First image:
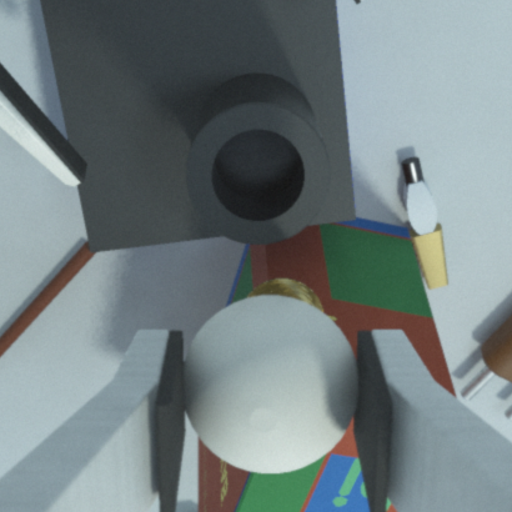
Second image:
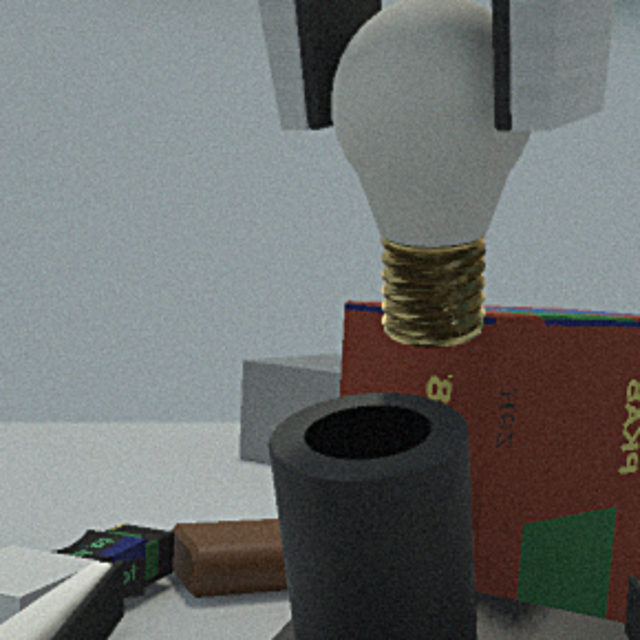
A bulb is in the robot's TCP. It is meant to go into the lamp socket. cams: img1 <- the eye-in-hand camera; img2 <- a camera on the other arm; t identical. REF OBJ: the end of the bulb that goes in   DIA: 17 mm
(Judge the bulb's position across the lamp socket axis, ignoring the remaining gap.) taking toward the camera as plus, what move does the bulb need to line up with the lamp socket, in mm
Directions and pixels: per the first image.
+28 mm
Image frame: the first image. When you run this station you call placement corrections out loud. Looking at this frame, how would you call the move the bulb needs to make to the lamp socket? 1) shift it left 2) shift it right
1
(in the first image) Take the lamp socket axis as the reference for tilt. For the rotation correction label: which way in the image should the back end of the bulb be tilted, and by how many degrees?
Right, 5.0°
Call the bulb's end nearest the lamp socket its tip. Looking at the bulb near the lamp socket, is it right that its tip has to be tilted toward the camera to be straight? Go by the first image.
Yes
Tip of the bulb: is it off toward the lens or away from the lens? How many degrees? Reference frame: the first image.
Away from the lens, 3.4°
